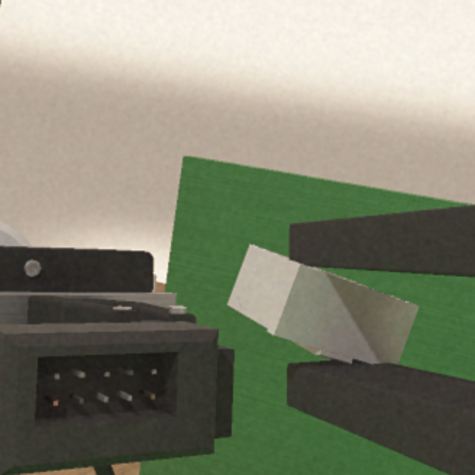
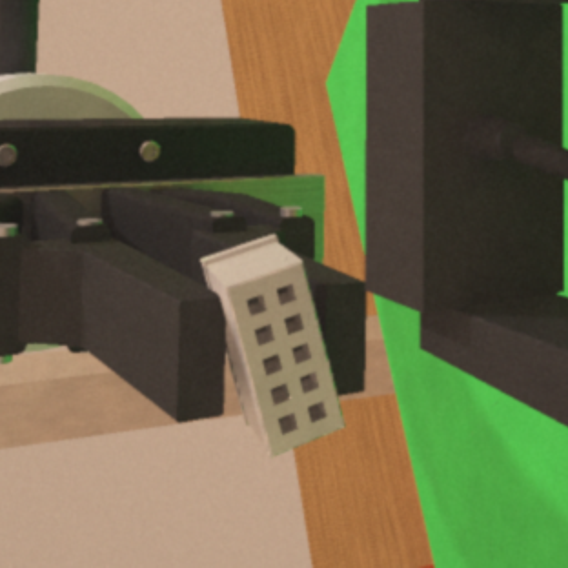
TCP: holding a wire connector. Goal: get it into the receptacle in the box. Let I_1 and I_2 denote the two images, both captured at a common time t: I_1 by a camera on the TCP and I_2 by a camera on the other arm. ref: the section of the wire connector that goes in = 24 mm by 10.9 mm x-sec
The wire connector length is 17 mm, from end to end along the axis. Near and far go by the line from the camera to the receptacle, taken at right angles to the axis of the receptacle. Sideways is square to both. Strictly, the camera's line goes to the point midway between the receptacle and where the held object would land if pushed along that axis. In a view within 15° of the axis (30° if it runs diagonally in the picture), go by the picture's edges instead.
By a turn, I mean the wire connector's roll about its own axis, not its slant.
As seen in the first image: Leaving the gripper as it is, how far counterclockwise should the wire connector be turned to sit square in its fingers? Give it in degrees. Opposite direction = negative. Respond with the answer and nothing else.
+16
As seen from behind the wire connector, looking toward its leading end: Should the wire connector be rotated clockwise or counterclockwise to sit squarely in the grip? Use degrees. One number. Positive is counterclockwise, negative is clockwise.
+16
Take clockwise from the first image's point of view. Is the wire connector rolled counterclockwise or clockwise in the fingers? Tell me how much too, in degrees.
clockwise, 16°
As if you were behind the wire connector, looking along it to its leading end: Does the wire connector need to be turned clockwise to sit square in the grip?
no
